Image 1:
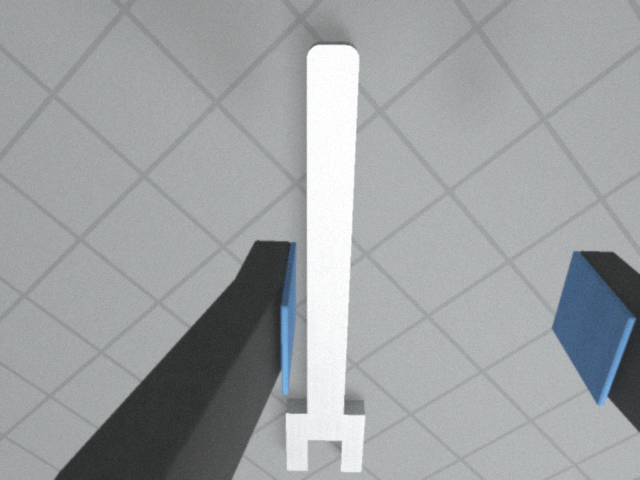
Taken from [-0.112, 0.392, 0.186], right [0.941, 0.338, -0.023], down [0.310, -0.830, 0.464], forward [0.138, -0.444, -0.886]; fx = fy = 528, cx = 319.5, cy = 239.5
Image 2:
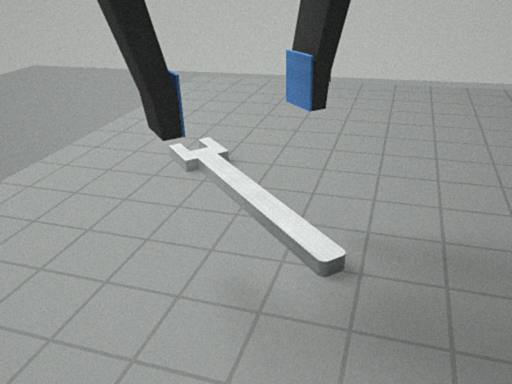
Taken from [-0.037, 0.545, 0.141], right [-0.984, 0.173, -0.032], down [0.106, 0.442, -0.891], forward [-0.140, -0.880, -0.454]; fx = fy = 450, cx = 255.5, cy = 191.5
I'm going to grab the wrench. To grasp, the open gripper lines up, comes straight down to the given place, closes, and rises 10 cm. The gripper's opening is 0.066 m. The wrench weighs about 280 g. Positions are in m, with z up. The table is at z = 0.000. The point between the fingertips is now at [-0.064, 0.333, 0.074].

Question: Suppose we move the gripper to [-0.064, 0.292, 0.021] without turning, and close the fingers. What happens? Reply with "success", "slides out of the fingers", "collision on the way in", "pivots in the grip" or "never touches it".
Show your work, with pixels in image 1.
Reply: Open fingertips: [271, 293] and [448, 299]
Their height above the table: 0.021 m
Way in: clear.
Between the pads: nothing. They close 0.012 m short of it.
Answer: never touches it
